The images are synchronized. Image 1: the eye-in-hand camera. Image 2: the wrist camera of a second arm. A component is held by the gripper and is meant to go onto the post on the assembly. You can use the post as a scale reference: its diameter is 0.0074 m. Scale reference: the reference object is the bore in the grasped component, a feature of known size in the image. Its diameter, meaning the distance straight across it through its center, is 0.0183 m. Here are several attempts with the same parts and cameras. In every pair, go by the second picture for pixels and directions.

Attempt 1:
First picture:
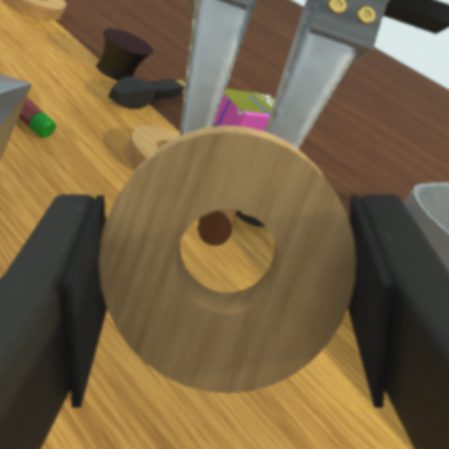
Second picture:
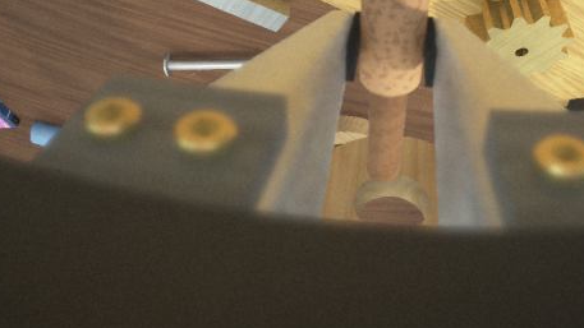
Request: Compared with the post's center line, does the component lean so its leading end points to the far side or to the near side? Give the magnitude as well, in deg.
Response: 0 degrees

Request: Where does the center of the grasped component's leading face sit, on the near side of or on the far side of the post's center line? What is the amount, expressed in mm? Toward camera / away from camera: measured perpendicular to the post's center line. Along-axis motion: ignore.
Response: Near side, 1 mm

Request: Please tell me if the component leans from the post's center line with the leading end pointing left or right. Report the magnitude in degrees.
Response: 0 degrees
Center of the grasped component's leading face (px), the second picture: (391, 202)

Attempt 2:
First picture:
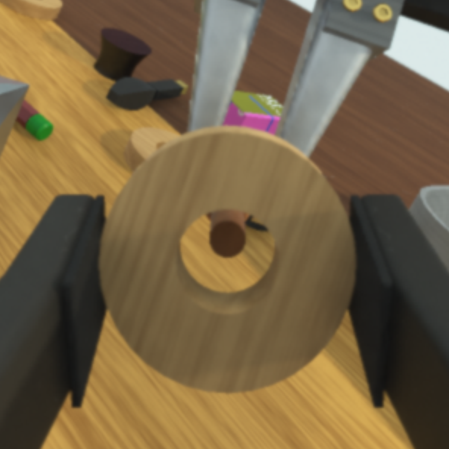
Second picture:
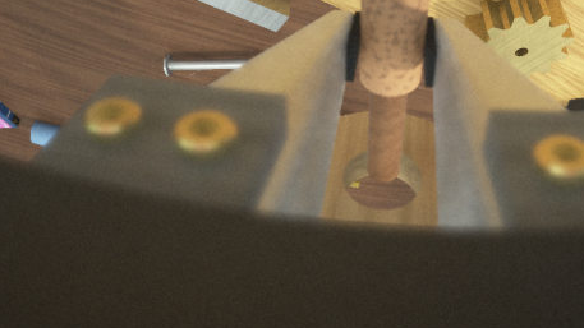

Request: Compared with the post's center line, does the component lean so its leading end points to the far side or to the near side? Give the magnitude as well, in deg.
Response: 0 degrees

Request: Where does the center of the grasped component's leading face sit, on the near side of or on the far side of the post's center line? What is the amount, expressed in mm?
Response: 0 mm

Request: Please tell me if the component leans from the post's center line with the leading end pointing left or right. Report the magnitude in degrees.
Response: 0 degrees
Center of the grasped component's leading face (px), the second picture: (382, 178)

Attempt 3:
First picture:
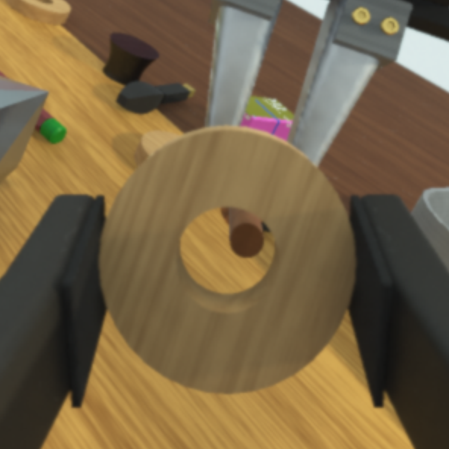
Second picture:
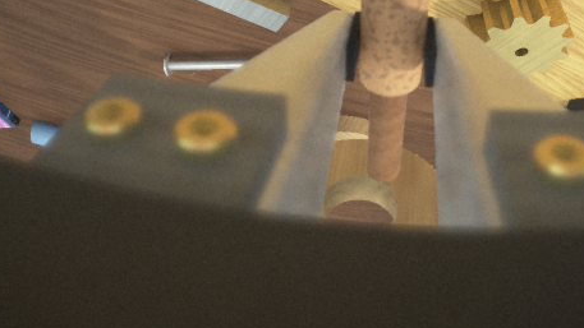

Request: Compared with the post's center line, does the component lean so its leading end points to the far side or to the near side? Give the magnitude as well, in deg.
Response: Far side, 2 degrees

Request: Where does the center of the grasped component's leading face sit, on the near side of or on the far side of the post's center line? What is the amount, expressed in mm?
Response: Near side, 1 mm

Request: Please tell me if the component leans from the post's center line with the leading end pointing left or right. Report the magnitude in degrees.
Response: Right, 1 degree
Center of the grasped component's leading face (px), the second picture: (360, 203)

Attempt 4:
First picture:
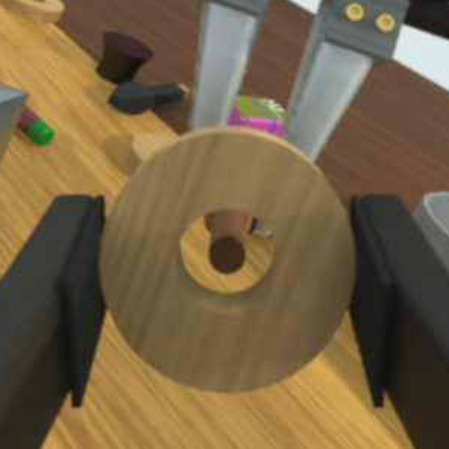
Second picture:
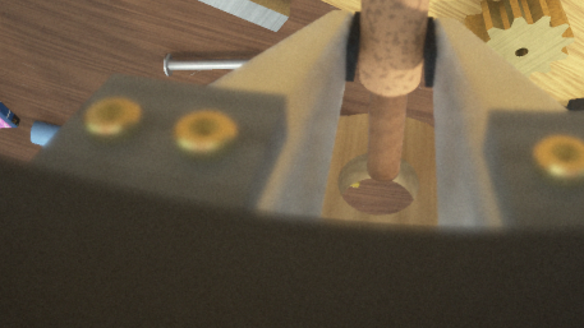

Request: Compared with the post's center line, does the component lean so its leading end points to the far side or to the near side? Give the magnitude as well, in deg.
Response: 0 degrees

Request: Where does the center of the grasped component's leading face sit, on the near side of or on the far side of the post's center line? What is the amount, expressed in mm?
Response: Near side, 2 mm

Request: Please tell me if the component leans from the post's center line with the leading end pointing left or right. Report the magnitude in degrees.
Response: 0 degrees
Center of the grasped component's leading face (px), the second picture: (378, 182)

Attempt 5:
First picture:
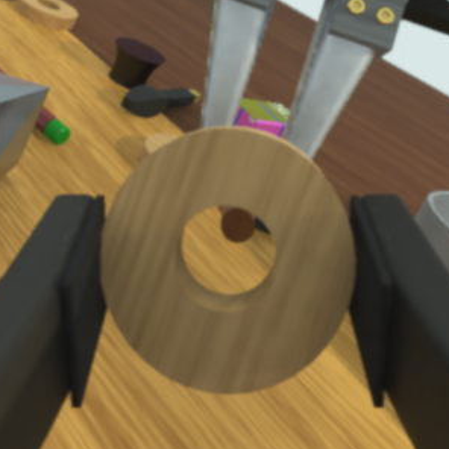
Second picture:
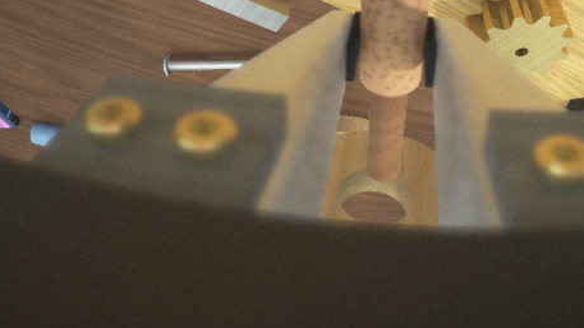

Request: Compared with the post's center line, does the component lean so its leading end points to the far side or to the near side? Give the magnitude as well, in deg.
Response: Far side, 2 degrees

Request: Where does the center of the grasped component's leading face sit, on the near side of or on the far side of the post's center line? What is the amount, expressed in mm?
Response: Far side, 1 mm

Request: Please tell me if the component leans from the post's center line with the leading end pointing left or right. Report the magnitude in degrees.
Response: Right, 3 degrees
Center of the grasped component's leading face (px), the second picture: (375, 195)

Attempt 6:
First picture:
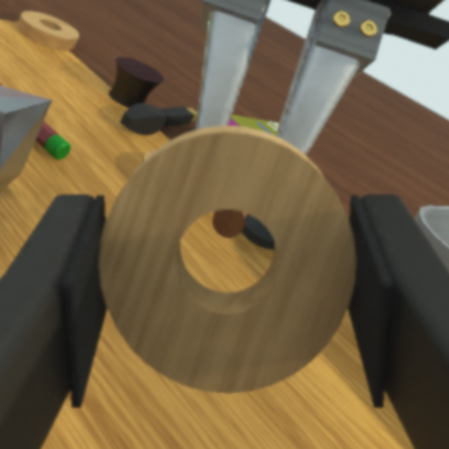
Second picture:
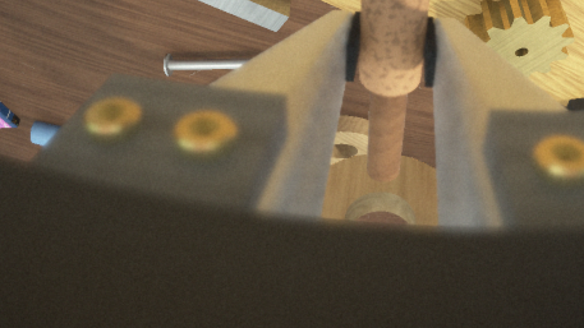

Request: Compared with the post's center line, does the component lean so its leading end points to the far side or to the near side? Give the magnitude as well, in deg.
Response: Near side, 3 degrees

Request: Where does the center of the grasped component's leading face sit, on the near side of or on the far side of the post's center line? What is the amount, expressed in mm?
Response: 0 mm

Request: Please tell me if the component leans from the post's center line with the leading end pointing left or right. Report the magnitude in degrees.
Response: Left, 2 degrees
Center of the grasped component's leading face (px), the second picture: (380, 220)
